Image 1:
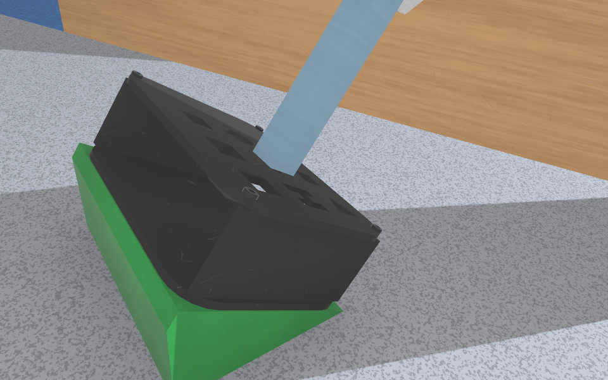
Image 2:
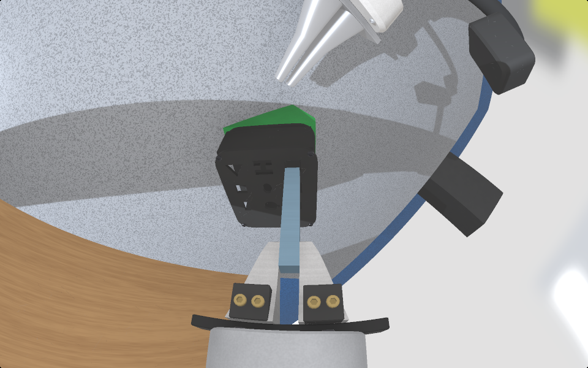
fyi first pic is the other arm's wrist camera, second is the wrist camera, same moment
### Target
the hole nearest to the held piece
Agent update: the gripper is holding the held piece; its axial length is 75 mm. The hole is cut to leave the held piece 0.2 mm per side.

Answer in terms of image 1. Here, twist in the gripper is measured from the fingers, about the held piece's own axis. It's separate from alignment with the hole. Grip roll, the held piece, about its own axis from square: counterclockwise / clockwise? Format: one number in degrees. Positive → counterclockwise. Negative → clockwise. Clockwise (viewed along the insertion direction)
0
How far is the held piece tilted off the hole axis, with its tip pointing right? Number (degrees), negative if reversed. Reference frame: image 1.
0
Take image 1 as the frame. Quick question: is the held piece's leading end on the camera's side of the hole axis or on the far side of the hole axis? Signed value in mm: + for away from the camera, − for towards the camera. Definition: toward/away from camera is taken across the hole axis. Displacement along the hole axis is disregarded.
0.0
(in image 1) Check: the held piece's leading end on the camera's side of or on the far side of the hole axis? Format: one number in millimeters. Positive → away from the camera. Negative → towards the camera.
0.0
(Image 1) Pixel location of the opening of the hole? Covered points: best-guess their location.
[261, 183]
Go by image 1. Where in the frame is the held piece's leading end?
[273, 163]
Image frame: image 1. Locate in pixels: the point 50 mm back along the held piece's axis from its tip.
[360, 21]
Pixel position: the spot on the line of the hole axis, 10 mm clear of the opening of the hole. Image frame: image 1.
[277, 157]
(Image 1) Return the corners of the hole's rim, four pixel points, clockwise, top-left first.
[239, 170], [263, 178], [282, 196], [257, 189]
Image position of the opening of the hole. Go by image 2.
[292, 166]
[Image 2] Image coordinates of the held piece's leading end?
[292, 173]
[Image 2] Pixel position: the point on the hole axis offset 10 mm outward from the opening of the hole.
[292, 175]
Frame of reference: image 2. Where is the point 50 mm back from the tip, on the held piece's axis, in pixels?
[290, 230]
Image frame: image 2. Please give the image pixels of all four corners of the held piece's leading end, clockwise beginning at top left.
[284, 167], [299, 167], [300, 178], [286, 178]
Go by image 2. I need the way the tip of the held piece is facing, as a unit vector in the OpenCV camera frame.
[0.02, -0.71, 0.71]
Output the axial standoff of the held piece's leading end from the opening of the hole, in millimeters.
7.6 mm
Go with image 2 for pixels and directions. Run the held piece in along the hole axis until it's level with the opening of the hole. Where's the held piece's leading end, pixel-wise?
[292, 166]
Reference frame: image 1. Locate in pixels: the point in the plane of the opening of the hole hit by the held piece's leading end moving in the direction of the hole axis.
[261, 183]
